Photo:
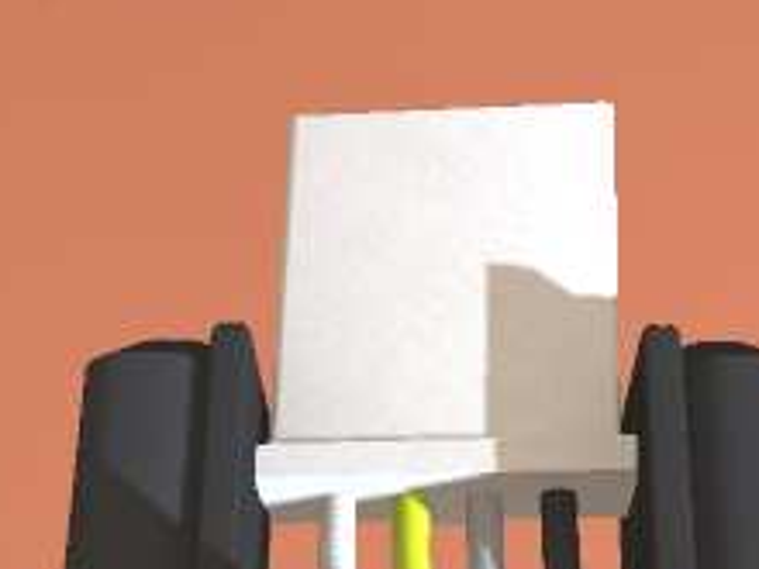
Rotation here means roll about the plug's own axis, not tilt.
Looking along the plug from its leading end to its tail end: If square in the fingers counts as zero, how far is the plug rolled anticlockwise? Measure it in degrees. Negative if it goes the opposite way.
-6
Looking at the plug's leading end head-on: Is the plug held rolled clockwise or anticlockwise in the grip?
clockwise
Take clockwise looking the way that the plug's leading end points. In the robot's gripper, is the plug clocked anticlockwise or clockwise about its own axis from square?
anticlockwise
